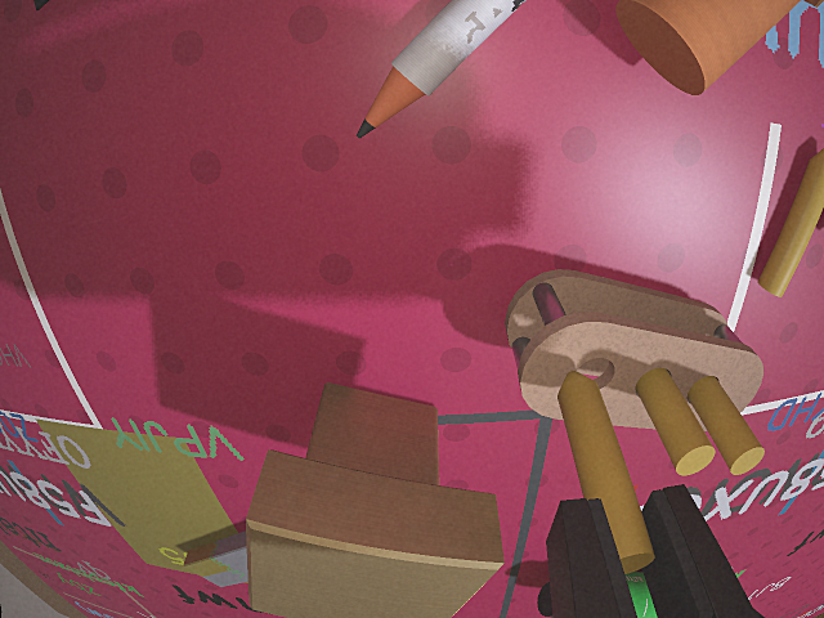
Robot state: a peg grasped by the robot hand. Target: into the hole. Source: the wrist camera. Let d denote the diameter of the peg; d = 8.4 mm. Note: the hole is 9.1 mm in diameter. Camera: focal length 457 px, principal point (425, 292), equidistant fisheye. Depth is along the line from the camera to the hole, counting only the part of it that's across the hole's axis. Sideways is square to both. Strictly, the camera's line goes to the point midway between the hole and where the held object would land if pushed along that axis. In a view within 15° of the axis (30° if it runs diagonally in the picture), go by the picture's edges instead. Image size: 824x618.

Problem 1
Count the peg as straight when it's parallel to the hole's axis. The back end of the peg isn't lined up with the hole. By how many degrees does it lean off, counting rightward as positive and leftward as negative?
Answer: -2°
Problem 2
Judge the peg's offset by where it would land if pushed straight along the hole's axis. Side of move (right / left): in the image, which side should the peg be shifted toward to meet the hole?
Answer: Right
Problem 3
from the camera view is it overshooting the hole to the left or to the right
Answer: to the left
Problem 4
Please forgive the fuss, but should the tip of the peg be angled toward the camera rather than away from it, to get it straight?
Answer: No
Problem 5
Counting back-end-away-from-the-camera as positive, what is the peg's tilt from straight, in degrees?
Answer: 4 degrees
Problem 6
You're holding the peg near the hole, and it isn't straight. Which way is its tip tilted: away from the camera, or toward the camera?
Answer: toward
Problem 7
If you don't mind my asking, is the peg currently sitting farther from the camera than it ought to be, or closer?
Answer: closer
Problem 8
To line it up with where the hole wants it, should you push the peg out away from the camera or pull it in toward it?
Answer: Push out
